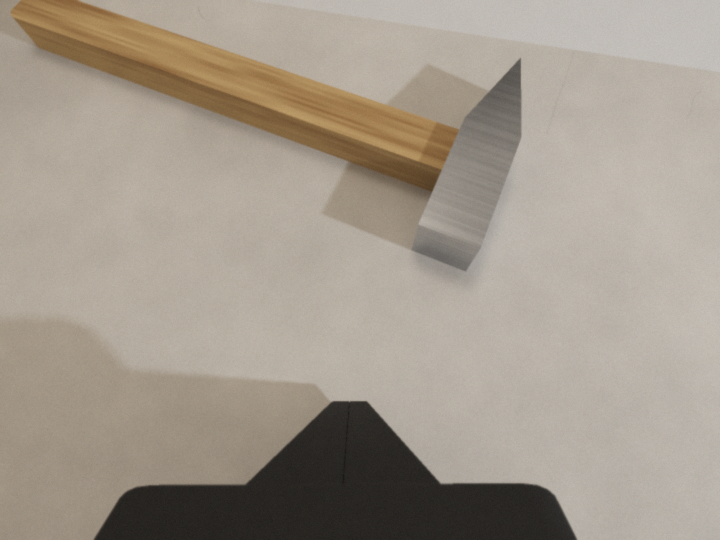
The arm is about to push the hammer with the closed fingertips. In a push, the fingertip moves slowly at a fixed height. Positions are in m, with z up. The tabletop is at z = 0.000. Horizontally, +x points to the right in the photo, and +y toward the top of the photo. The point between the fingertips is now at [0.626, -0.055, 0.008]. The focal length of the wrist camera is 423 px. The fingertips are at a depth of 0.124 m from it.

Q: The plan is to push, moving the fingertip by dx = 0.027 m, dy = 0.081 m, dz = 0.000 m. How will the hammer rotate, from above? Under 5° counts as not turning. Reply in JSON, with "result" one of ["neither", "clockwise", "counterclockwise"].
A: {"result": "neither"}
